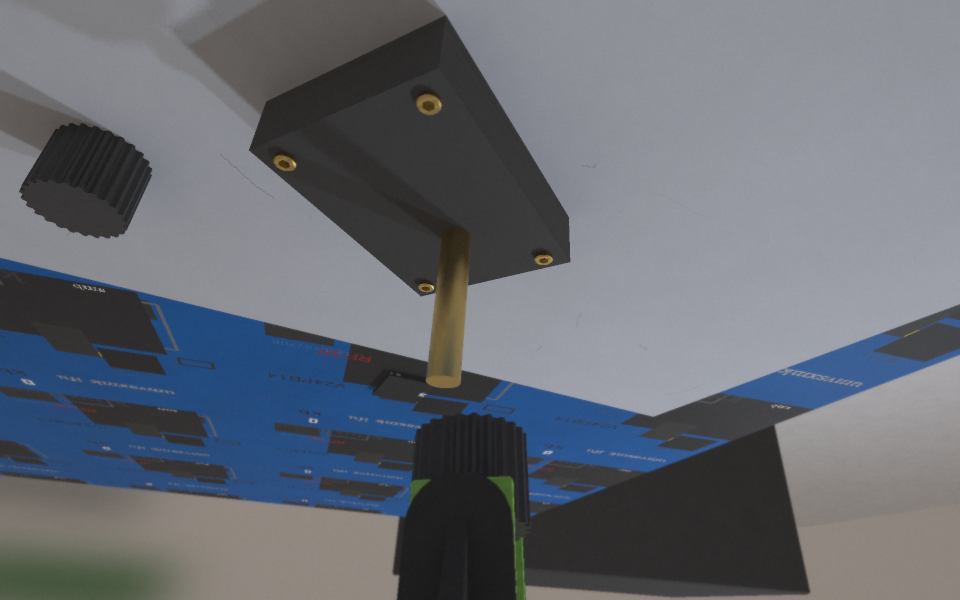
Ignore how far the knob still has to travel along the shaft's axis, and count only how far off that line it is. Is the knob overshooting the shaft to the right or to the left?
right

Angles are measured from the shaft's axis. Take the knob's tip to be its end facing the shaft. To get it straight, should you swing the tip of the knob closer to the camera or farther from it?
closer

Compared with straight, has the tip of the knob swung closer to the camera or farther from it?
farther

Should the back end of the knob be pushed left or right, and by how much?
Left, 2.4°

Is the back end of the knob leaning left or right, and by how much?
Right, 2.4°

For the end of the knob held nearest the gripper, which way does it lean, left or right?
right

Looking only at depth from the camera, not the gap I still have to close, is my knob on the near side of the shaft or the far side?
It's on the near side.

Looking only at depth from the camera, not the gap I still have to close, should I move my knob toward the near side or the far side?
Toward the far side.

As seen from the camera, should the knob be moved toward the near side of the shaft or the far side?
far
